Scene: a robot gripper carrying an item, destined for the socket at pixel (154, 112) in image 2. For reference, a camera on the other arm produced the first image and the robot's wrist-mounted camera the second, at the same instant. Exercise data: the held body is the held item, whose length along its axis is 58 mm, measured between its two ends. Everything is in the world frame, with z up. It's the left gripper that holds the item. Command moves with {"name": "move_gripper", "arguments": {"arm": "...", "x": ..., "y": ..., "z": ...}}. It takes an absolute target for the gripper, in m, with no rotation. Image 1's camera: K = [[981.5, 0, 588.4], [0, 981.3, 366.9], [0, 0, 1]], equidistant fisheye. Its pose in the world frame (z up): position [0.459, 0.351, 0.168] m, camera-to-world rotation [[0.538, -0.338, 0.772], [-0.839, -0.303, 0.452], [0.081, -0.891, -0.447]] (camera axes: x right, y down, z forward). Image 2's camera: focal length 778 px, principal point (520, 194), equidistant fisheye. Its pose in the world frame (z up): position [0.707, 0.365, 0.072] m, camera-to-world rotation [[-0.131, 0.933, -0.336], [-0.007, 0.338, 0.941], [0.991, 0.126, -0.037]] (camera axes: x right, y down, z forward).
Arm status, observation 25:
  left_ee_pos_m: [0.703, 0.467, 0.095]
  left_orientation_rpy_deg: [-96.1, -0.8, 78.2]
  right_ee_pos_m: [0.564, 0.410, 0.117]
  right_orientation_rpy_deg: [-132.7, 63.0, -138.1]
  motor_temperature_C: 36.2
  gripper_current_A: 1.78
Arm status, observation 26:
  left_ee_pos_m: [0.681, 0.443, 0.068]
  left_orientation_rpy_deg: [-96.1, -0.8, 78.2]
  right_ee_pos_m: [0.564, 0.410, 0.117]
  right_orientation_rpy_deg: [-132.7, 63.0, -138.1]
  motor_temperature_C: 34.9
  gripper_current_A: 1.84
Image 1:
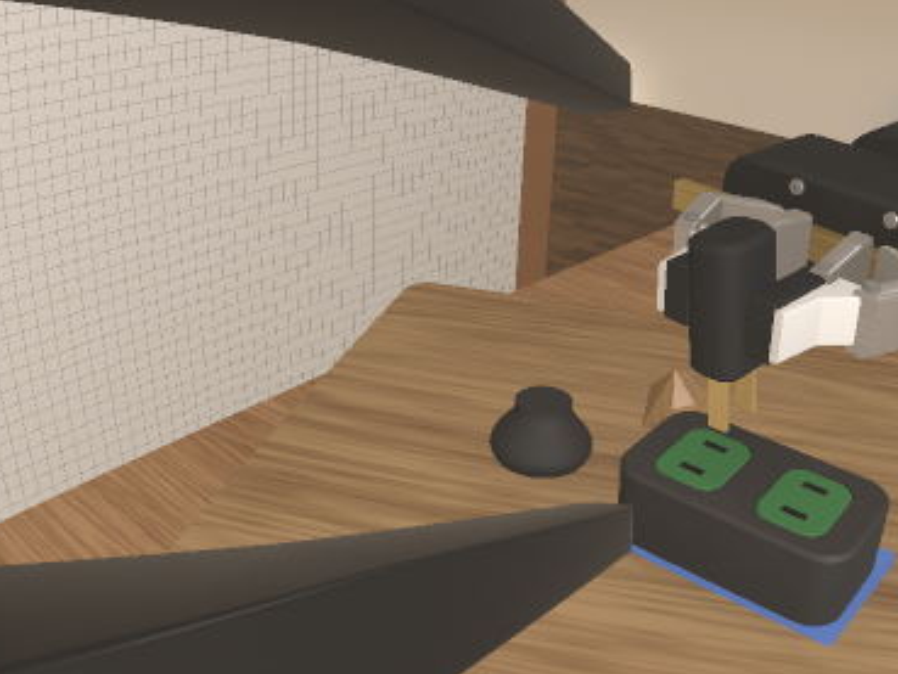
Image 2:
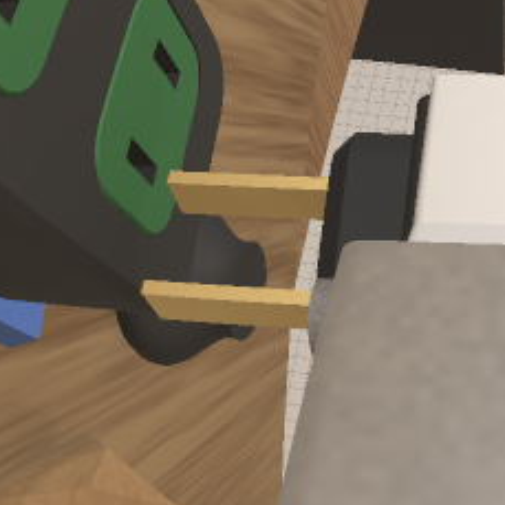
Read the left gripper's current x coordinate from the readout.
0.681 m

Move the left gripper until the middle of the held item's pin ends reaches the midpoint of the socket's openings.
{"name": "move_gripper", "arguments": {"arm": "left", "x": 0.666, "y": 0.444, "z": 0.062}}
